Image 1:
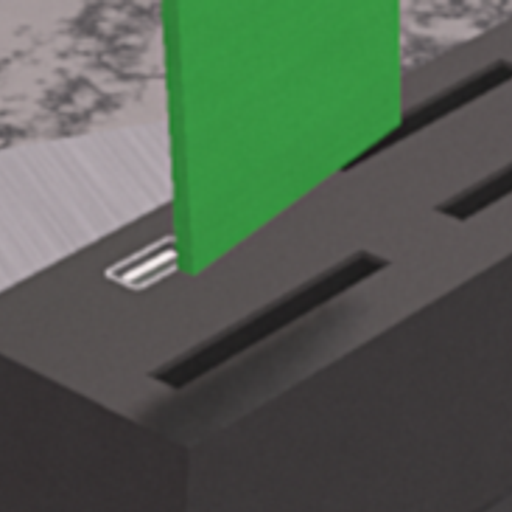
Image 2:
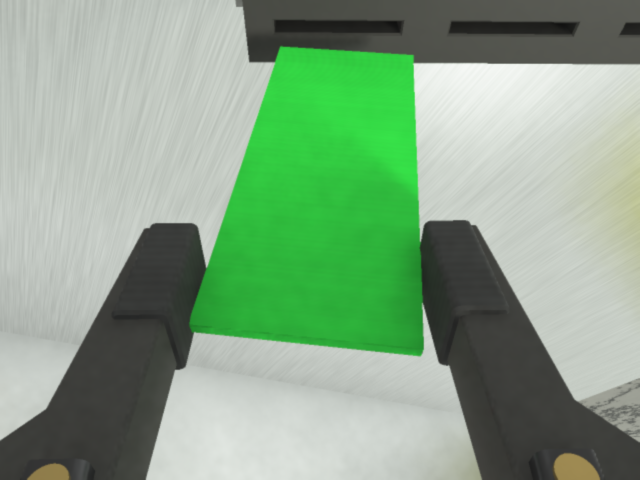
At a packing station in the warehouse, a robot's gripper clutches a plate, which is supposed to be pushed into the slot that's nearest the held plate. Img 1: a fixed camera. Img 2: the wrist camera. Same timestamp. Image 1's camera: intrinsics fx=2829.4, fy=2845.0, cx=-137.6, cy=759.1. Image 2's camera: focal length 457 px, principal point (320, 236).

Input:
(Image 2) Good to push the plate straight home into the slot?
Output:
Not yet. Tilt the plate's back end 7° right, pivoting on its tip. Shift the plate 0.0018 m left. Then push it straight in.
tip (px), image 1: (290, 195)
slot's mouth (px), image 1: (272, 317)
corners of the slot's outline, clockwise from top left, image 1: (152, 374), (362, 252), (386, 262), (176, 386)
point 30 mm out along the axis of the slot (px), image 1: (286, 105)
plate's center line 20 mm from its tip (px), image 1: (286, 56)
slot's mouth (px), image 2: (337, 27)
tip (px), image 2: (346, 54)
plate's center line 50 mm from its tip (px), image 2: (330, 161)
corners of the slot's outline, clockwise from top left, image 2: (273, 20), (402, 21), (400, 34), (274, 33)
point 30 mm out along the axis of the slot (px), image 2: (342, 77)
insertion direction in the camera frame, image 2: [-0.02, -0.77, 0.63]
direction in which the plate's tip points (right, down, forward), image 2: [0.11, -0.76, 0.64]
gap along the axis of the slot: 0.0169 m
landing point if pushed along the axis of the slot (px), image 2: (343, 28)
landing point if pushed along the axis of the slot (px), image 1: (282, 312)
